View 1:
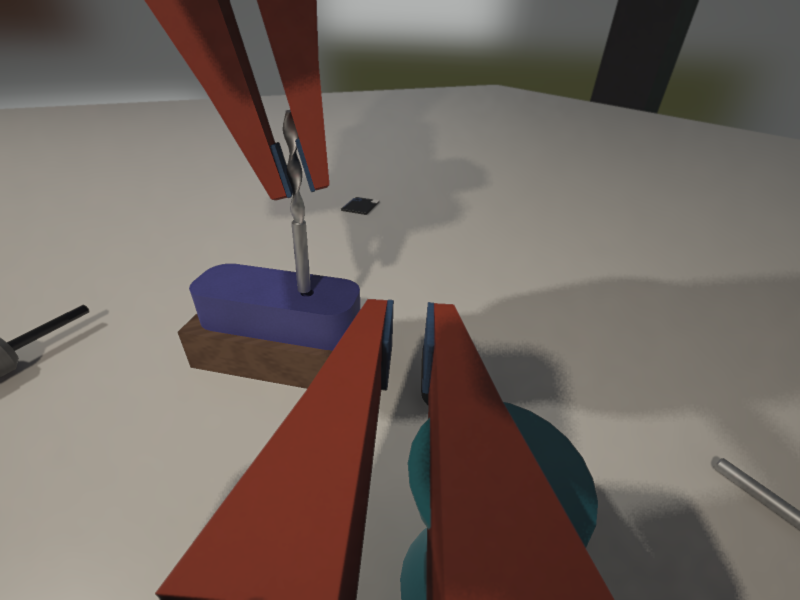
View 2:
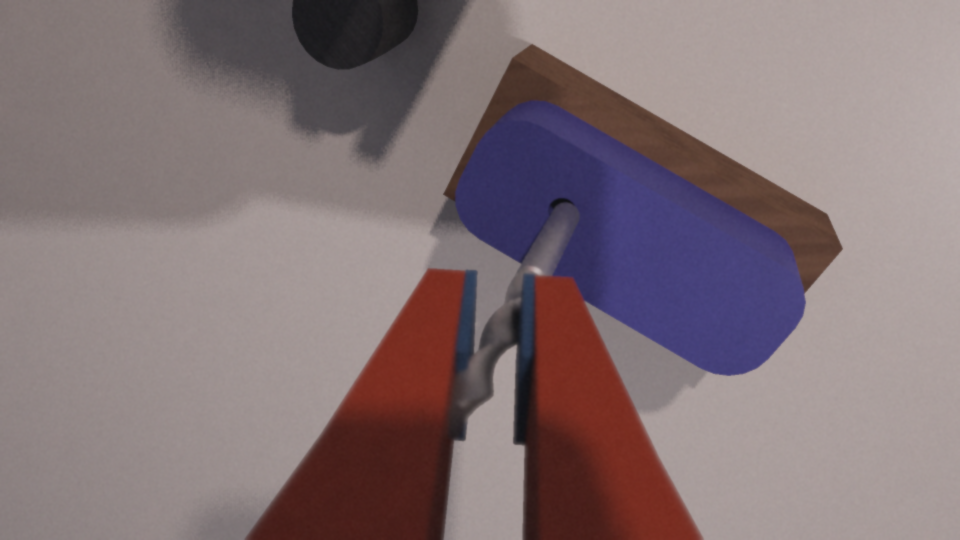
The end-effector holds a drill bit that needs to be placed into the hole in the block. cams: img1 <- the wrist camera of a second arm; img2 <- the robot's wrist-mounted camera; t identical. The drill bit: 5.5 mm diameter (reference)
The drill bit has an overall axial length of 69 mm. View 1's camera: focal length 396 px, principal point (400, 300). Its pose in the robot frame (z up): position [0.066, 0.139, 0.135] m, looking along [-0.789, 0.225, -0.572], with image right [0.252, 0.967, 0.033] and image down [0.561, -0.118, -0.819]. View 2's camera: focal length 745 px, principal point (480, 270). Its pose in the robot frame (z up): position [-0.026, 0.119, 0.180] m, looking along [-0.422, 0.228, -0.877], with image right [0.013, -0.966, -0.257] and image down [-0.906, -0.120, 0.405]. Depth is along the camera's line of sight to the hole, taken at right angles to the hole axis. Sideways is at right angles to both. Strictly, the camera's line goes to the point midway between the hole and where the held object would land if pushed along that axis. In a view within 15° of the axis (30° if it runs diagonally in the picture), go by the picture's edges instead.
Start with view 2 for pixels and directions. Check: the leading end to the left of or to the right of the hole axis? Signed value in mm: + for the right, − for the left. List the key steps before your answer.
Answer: Leading end at (566, 214), hole at (562, 211)
Gap along the axis ≈ 1.2 mm
Pushed straight in, it lands at (567, 212)
Its miss has a component of 5.3 px to the right
Scale that way ≈ 5.01 px/mm
Offset = 5.3 / 5.01 = 1.1 mm
=> 1.1

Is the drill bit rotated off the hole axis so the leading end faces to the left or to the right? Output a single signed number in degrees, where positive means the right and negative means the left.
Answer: 1

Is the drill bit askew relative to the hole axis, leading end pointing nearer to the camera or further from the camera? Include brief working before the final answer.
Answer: Leading end at (566, 214)
50 mm back along its center line: (498, 340)
If it were straight, that would be at (510, 336)
The difference has a component of 9.5 px further from the camera
At about 6.03 px/mm, that's 9.5 / 6.03 = 1.6 mm
Its rear end leans asin(1.6 / 50) = 2° that way, so its leading end points nearer to the camera
=> nearer
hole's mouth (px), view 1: (307, 292)
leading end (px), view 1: (304, 290)
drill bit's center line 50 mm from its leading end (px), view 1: (294, 170)
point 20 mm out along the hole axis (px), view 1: (302, 250)
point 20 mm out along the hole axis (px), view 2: (544, 249)
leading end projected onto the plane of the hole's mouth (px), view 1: (304, 292)
